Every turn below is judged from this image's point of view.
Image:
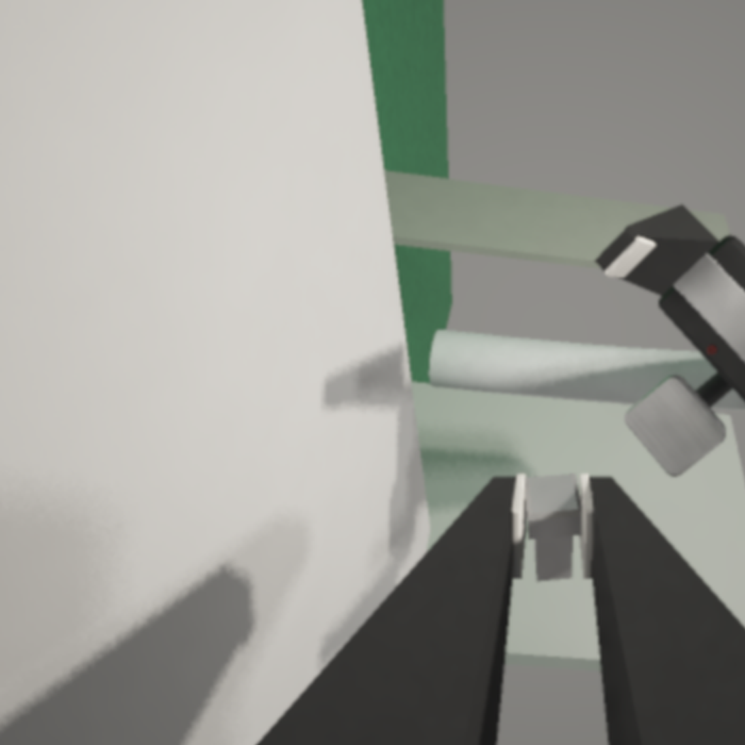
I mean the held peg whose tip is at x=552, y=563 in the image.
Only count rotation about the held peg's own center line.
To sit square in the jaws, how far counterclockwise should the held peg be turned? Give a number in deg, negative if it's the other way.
-6
